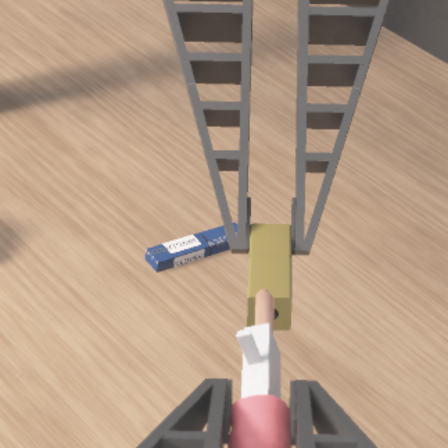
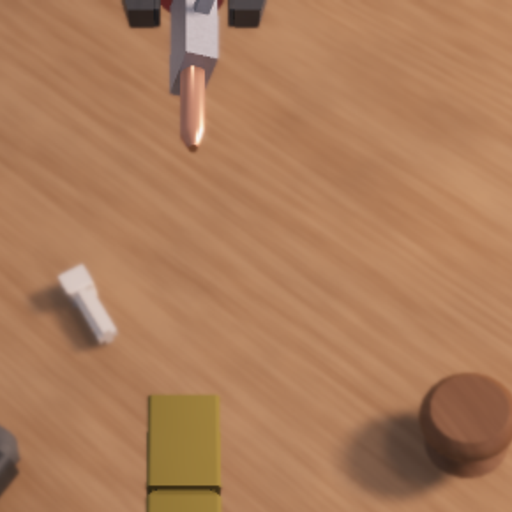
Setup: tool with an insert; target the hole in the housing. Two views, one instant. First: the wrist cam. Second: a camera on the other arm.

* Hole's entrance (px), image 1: [269, 314]
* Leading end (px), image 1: [263, 291]
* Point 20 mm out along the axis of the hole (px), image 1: [268, 370]
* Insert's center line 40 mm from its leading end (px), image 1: [260, 437]
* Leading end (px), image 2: [194, 148]
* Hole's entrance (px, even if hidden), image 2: [183, 413]
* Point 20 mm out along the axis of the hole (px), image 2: [183, 312]
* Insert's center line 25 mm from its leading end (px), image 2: [193, 32]
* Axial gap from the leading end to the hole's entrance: 27 mm
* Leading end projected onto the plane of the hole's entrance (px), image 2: [194, 295]
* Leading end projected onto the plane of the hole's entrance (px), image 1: [265, 214]
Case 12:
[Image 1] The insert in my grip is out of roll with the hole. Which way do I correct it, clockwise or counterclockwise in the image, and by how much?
Clockwise, by 17°.
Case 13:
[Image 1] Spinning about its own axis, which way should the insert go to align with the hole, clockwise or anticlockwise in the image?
It should go clockwise.
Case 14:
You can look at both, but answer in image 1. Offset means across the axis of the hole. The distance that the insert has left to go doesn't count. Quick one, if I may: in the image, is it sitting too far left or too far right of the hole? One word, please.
left
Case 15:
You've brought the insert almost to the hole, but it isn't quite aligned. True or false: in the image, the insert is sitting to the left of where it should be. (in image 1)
True
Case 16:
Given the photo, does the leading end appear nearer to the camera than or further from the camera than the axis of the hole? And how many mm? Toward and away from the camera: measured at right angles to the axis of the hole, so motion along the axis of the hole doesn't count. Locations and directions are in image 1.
Nearer, 32 mm
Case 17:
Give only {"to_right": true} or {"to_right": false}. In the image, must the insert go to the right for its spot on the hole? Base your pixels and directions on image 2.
{"to_right": false}
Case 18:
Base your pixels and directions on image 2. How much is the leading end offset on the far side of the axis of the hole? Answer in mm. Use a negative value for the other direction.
-32
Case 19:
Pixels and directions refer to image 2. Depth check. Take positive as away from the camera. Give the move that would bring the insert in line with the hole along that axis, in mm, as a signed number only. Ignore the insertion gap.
+32
